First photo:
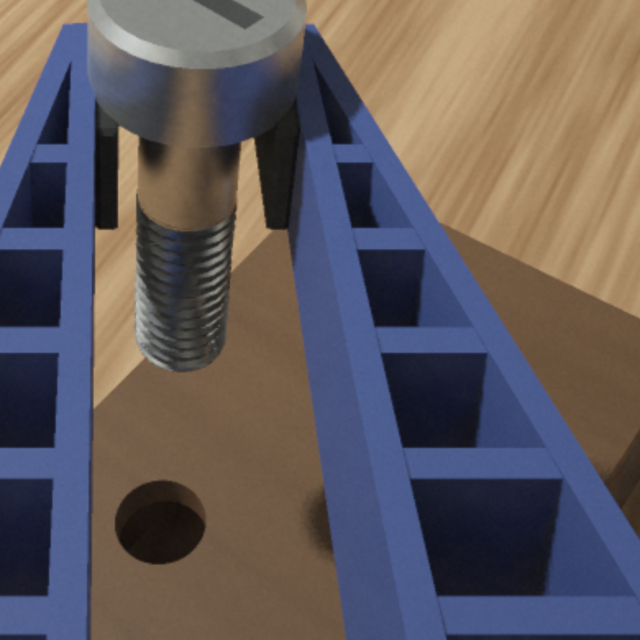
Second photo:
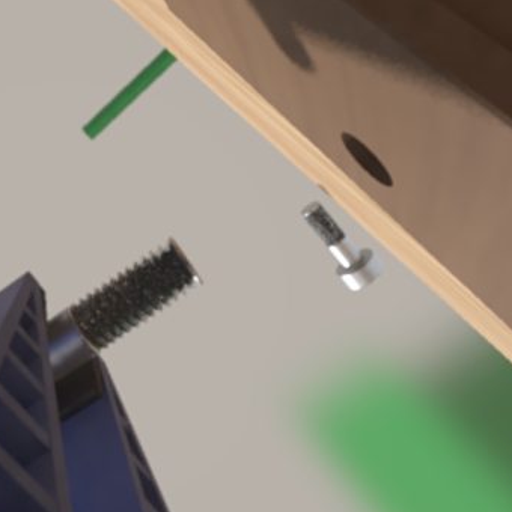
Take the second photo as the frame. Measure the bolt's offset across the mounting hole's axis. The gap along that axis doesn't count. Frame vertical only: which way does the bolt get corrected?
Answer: Toward the bottom
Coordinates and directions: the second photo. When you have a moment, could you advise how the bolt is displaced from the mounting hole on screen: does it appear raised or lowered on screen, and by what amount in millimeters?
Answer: Raised, 6 mm
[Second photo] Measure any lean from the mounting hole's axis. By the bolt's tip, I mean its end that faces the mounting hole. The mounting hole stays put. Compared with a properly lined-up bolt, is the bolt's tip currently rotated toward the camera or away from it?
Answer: The tip is rotated 3° away from the camera.
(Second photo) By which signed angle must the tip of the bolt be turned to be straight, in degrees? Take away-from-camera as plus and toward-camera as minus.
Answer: -3°
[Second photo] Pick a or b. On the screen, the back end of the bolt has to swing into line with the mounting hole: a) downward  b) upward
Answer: a
